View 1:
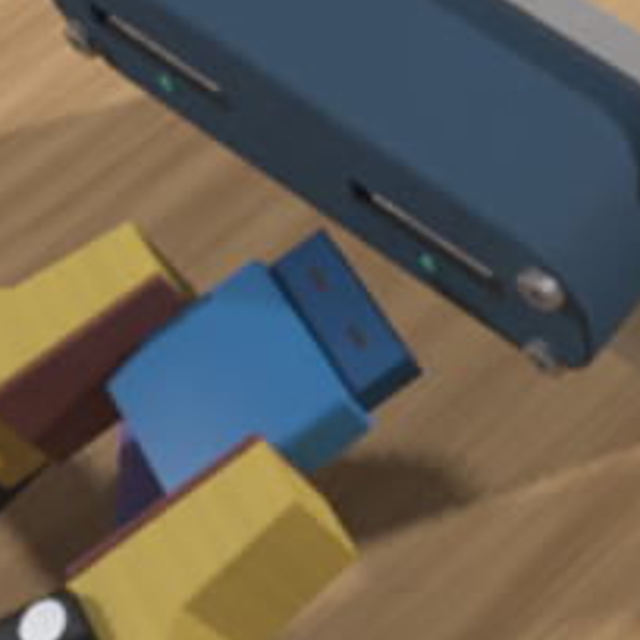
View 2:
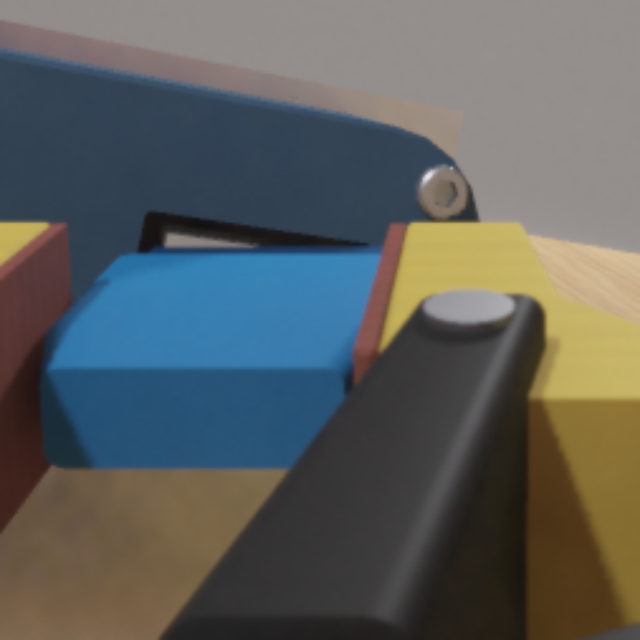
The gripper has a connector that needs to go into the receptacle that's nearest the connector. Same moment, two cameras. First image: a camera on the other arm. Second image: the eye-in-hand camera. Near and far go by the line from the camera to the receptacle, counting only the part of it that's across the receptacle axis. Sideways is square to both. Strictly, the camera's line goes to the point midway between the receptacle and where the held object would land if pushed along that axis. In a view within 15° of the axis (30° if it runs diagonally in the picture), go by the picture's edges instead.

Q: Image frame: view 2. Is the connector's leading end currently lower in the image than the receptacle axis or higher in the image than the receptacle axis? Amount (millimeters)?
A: Higher, 0.2 mm
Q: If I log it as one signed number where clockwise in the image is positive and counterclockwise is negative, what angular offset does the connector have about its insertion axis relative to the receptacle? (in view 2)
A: -13°
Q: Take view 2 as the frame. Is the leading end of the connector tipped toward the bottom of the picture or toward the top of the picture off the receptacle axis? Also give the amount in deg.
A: Up, 8 degrees
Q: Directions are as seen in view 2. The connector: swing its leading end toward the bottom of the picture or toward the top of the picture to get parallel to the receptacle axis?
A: Down
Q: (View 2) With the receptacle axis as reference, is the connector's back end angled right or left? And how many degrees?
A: Left, 20 degrees
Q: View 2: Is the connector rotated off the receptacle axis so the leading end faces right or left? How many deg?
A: Right, 20 degrees
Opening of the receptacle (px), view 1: [426, 239]
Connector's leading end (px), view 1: [372, 298]
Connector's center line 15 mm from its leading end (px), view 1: [255, 383]
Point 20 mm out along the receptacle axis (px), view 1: [303, 376]
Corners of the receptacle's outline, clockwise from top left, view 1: [347, 176], [502, 281], [505, 303], [353, 199]
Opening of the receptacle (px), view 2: [257, 255]
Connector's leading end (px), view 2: [274, 270]
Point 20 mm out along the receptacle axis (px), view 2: [298, 300]
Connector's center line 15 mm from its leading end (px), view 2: [237, 338]
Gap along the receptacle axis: 8.9 mm
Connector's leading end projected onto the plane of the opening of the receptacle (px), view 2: [258, 252]
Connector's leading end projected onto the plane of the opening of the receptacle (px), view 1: [426, 238]
